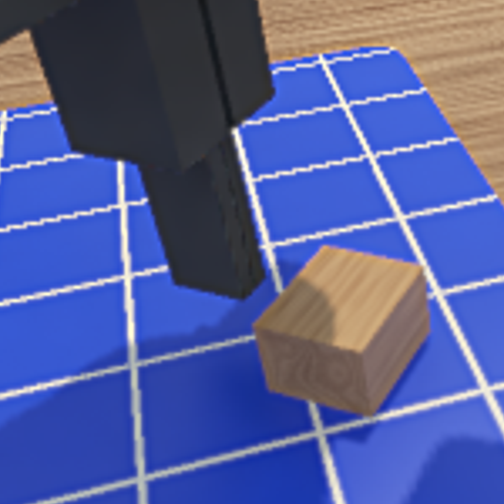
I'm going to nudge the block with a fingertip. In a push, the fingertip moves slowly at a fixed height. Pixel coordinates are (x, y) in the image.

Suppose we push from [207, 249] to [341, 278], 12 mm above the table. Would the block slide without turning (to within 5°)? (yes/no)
no
